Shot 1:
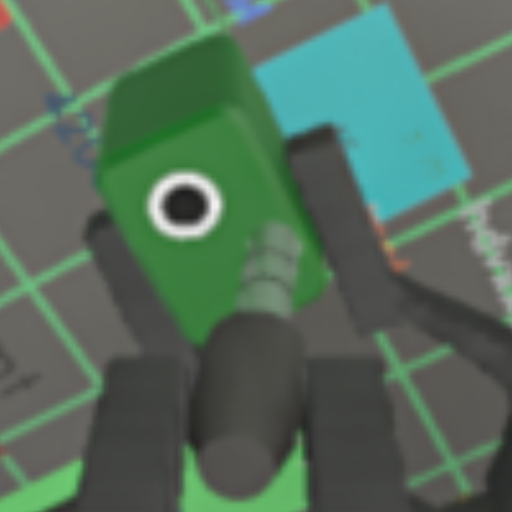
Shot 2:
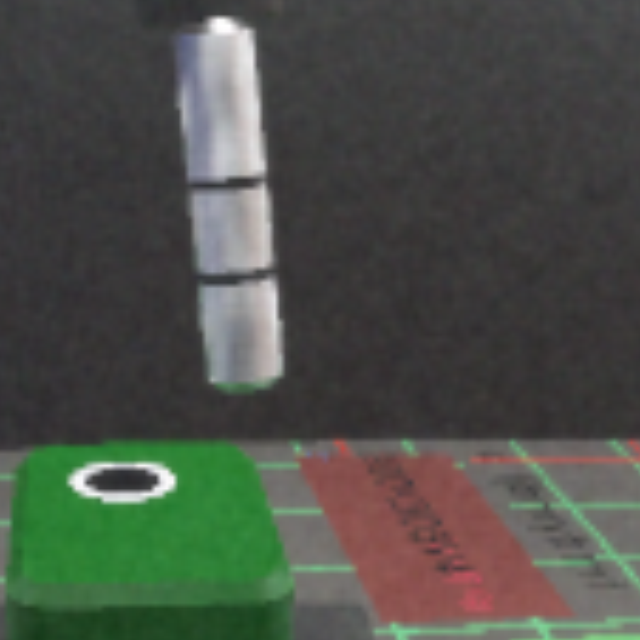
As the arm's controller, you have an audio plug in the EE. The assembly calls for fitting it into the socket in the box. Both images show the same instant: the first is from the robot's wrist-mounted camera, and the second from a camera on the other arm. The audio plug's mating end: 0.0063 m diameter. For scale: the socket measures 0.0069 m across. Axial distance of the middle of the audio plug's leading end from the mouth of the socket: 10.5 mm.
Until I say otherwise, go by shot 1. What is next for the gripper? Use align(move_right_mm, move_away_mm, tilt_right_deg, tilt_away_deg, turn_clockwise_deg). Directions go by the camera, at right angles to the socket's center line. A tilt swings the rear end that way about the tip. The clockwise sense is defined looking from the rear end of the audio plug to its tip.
align(-11.4, -1.2, 7, 2, 0)
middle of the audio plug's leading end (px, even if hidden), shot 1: [274, 242]
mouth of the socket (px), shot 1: [185, 205]
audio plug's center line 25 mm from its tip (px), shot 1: [258, 333]
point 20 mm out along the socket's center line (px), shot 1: [184, 274]
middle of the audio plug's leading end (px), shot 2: [246, 384]
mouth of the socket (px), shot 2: [123, 480]
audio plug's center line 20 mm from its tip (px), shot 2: [223, 144]
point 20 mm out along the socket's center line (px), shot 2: [121, 259]
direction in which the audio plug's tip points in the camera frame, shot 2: [0.10, 0.91, 0.41]
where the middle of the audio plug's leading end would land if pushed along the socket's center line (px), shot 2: [243, 501]
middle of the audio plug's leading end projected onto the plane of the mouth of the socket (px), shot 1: [270, 208]
